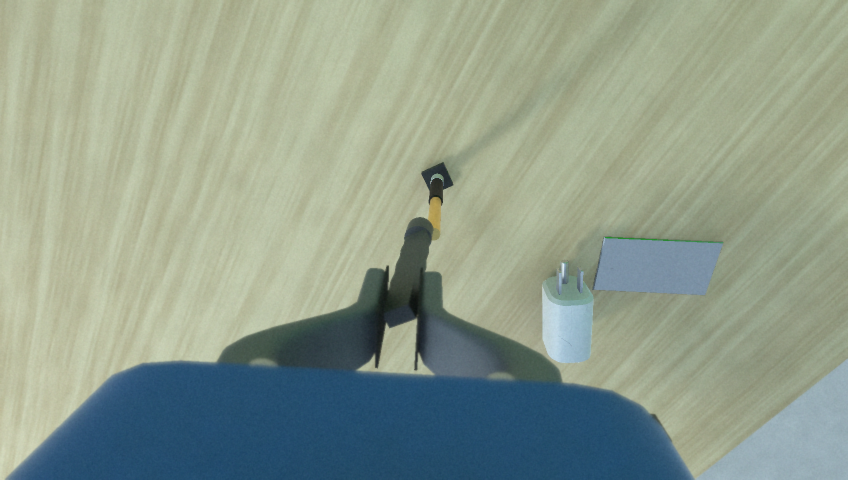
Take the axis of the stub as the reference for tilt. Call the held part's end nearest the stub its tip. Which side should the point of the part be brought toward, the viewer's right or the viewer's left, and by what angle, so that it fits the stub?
The viewer's left, 1.9°

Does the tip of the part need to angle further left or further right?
Further left

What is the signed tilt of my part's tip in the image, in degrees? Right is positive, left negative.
1.9°

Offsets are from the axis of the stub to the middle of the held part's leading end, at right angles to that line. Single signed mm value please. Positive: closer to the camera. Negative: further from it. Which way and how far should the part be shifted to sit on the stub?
-2

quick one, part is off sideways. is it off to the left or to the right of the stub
to the left

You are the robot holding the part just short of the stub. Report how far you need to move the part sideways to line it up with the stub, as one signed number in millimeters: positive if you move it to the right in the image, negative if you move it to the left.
+5 mm
